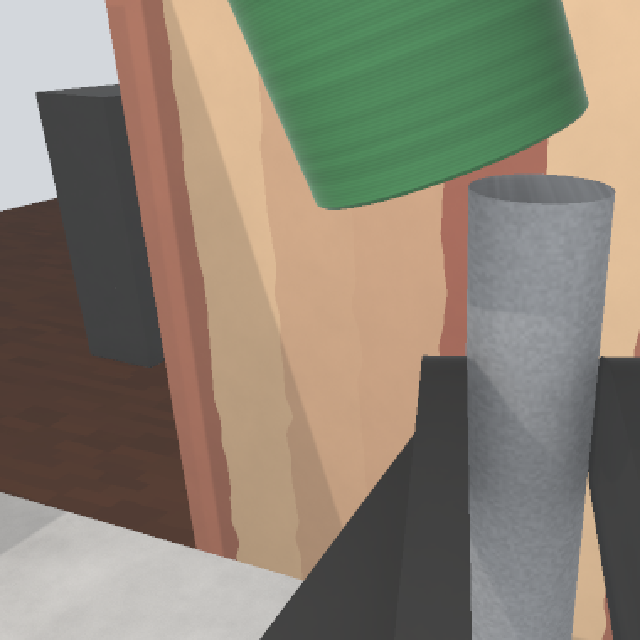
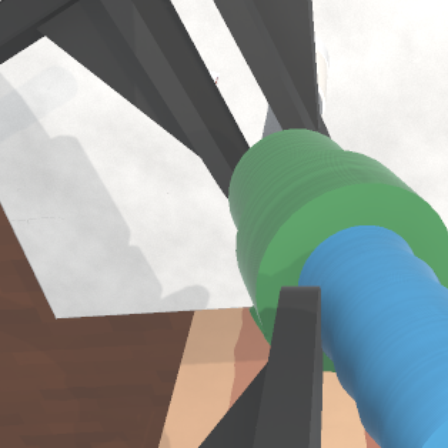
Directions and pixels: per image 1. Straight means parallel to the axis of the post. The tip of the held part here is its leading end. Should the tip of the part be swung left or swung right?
It should be swung left.

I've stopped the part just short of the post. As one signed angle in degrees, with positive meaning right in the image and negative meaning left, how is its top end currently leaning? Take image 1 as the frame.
-20°

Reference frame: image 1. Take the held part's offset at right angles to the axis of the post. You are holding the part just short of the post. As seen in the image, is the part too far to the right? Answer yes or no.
No

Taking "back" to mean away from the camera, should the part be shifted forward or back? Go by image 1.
back

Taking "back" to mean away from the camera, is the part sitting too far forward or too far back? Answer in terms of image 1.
too far forward

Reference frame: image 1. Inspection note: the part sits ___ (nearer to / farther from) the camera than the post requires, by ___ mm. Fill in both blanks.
Nearer to, 8 mm
